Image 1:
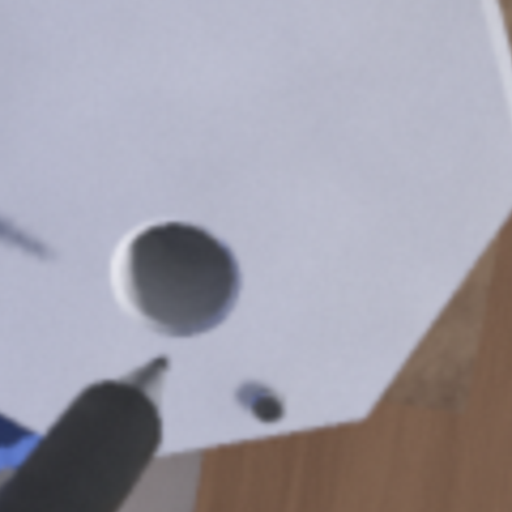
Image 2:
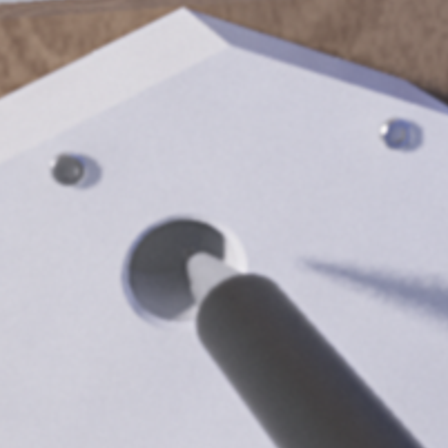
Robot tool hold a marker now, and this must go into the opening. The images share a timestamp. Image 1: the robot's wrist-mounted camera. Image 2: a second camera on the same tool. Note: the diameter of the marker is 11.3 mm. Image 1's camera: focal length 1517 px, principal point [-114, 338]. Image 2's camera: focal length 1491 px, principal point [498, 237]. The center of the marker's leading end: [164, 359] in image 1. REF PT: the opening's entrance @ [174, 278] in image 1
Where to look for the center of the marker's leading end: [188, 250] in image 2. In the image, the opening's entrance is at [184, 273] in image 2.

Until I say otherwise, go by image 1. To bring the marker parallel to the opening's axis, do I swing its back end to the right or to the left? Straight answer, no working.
right
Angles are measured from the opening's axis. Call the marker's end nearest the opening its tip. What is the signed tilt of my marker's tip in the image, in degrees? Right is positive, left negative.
7°
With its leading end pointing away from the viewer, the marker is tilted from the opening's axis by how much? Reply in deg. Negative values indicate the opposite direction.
3
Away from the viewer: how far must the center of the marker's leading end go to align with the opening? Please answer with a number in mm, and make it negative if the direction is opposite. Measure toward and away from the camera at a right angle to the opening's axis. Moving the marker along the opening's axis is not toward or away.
-6.2
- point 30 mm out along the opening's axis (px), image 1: [130, 383]
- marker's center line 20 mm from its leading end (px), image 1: [119, 420]
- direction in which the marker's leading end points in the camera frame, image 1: [0.42, -0.34, 0.84]
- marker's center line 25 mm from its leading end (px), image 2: [252, 329]
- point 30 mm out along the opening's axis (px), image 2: [233, 352]
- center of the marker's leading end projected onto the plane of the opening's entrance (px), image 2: [173, 227]
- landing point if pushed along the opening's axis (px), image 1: [178, 324]
